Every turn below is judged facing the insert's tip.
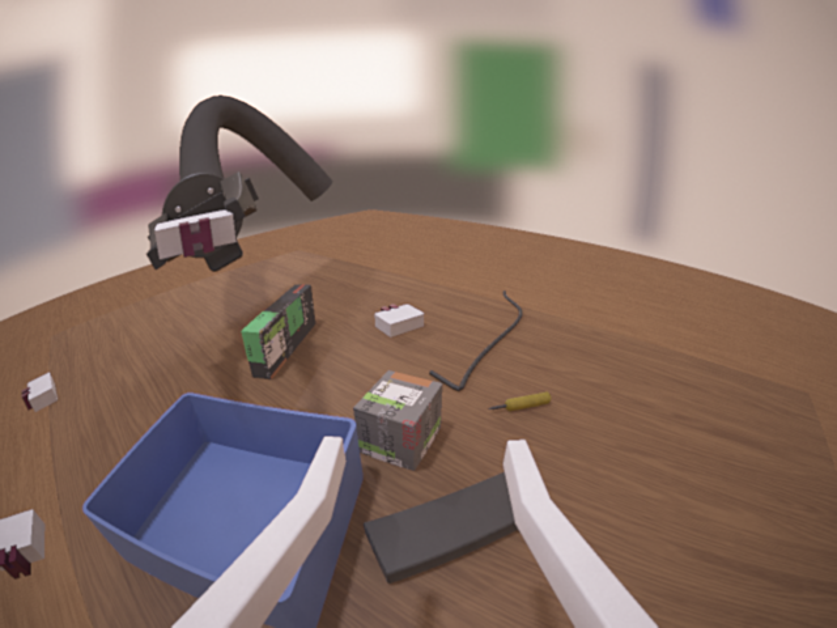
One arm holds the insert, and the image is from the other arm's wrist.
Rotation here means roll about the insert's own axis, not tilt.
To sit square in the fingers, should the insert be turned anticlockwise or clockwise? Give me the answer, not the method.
anticlockwise
